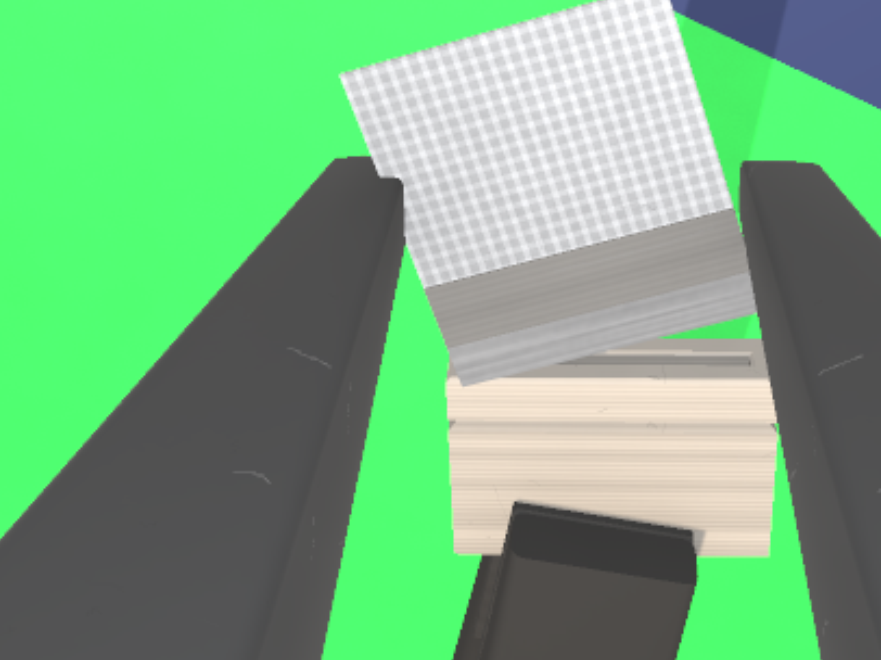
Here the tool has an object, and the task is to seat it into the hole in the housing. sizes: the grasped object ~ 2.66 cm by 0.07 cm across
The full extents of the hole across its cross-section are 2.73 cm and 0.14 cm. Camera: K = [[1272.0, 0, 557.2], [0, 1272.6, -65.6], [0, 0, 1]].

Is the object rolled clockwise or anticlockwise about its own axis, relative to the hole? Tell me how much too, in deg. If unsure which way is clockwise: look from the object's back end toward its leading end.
0 degrees
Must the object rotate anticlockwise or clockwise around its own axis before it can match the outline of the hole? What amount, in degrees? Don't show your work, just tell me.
0 degrees
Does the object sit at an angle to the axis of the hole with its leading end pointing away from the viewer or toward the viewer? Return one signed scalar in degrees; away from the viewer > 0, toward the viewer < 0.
-4
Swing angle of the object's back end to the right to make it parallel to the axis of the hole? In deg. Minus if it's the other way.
17
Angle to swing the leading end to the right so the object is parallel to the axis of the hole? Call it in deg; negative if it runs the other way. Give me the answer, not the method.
-17
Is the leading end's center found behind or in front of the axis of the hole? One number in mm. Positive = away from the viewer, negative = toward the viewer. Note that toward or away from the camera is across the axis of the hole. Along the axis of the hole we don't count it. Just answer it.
-15.1
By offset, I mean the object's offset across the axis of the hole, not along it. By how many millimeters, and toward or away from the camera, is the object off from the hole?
15.1 mm toward the camera.
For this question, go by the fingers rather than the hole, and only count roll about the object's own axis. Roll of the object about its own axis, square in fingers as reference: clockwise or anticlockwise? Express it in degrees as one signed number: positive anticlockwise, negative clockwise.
-1
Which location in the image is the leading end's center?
[611, 347]
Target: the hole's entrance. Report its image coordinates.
[612, 357]
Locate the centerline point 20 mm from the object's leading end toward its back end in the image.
[539, 141]
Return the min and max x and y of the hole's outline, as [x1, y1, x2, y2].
[474, 351, 751, 363]
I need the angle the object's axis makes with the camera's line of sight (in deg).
56
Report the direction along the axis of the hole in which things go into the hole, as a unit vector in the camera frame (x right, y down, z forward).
[0.01, 0.93, 0.37]
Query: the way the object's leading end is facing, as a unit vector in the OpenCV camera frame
[0.30, 0.91, 0.28]
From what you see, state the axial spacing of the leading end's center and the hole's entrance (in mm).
13.7
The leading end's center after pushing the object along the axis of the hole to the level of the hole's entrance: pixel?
[610, 473]
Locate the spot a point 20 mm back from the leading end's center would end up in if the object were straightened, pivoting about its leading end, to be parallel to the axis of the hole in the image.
[613, 140]
